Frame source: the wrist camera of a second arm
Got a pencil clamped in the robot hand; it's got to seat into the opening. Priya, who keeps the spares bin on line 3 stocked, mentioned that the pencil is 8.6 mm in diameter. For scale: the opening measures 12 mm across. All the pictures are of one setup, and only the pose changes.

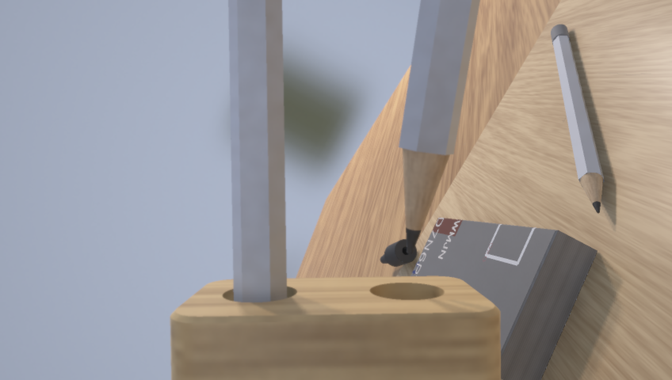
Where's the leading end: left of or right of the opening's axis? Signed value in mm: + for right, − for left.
0.6
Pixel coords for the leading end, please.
x=409, y=252

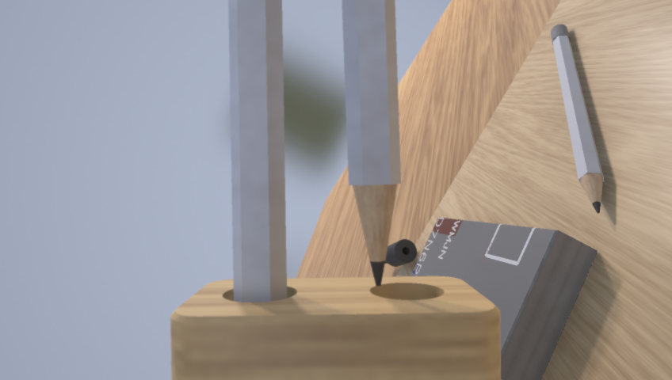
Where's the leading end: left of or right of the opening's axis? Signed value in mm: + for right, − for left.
-4.6
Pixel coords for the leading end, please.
x=378, y=285

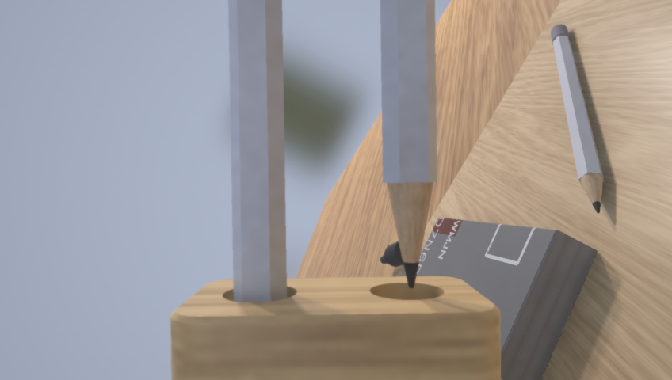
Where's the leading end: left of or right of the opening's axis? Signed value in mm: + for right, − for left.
0.8
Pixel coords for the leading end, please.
x=411, y=287

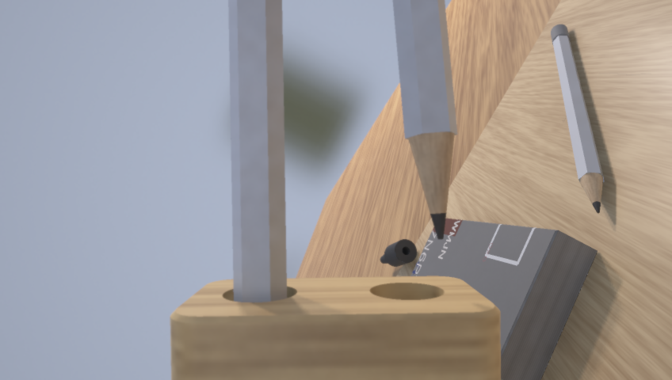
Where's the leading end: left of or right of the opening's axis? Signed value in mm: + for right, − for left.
5.5
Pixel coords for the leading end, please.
x=440, y=239

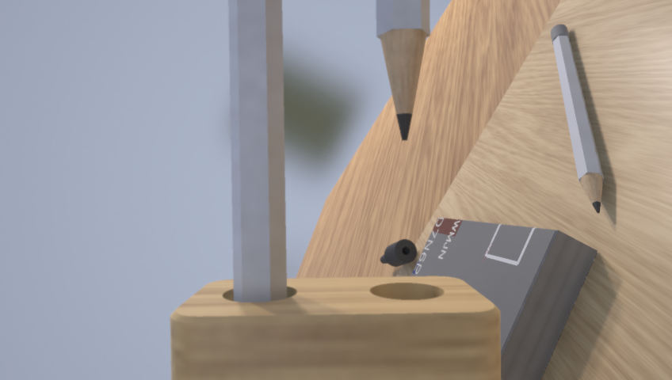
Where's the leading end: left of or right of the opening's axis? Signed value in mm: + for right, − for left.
0.0
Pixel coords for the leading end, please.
x=404, y=140

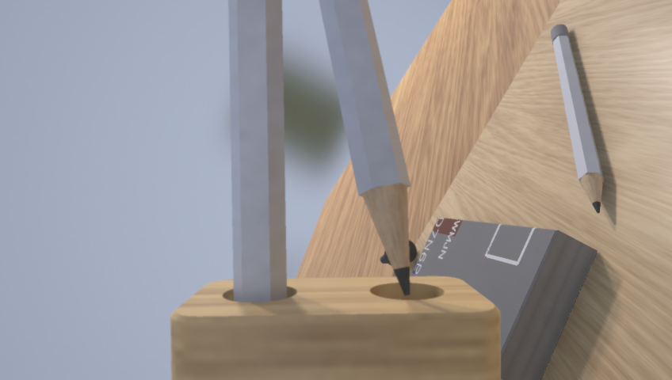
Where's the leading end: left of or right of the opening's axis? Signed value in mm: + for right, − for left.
0.1
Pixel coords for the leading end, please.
x=407, y=295

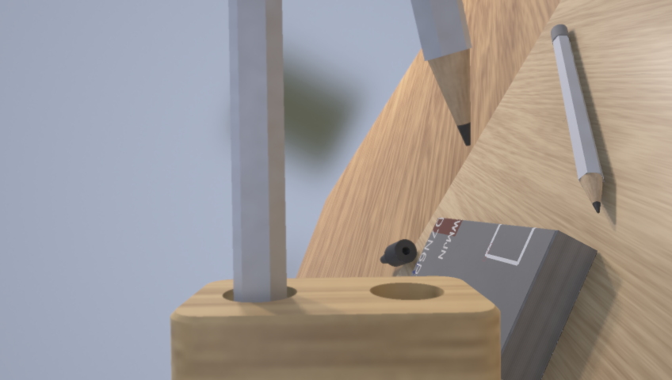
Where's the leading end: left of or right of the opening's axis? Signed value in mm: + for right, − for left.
10.6
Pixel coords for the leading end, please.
x=468, y=145
